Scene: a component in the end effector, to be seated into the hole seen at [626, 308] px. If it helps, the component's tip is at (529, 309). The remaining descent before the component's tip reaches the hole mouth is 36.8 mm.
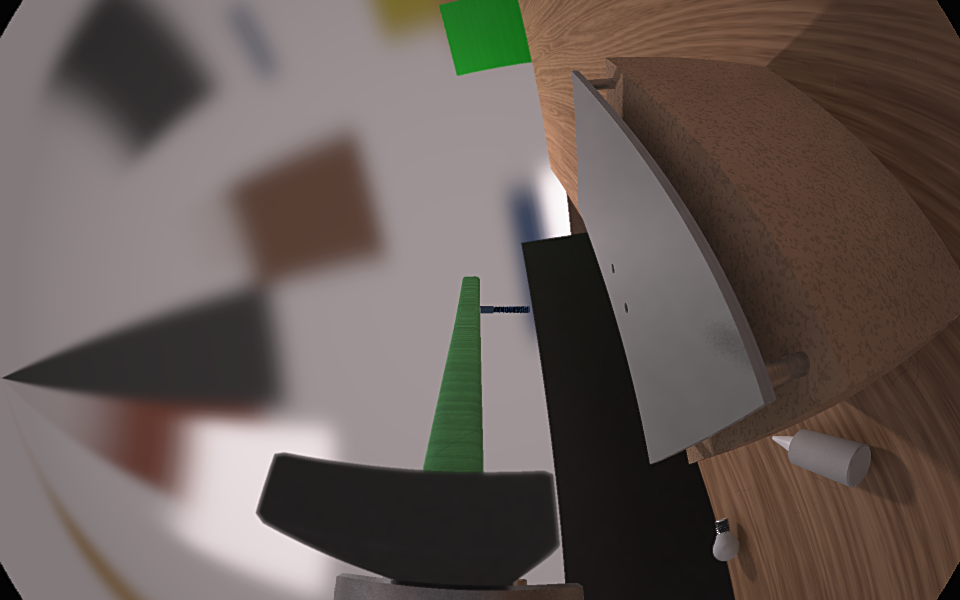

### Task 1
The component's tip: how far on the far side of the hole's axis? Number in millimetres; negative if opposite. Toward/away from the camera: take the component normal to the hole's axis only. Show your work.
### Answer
Tip at (529, 309), hole at (626, 308)
Gap along the axis ≈ 36.8 mm
Pushed straight in, it lands at (619, 294)
Its miss has a component of 4.4 px away from the camera
Scale that way ≈ 0.67 px/mm
Offset = 4.4 / 0.67 = 6.6 mm
=> 6.6

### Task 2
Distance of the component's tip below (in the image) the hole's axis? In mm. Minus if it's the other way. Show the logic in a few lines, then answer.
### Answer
Tip at (529, 309), hole at (626, 308)
Gap along the axis ≈ 36.8 mm
Pushed straight in, it lands at (619, 294)
Its miss has a component of 14.4 px up in the image
Scale that way ≈ 2.58 px/mm
Offset = 14.4 / 2.58 = 5.6 mm
=> -5.6

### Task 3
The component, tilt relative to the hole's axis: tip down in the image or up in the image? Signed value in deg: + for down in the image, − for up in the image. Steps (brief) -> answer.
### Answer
Tip at (529, 309)
10 mm back along its center line: (504, 309)
If it were straight, that would be at (504, 313)
The difference has a component of 3.8 px up in the image
At about 2.54 px/mm, that's 3.8 / 2.54 = 1.5 mm
Its tail end leans asin(1.5 / 10) = 9° that way, so its tip points down in the image
=> 9
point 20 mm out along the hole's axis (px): (575, 316)
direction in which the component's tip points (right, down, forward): [1.00, 0.00, -0.02]
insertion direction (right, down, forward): [0.98, -0.16, -0.14]
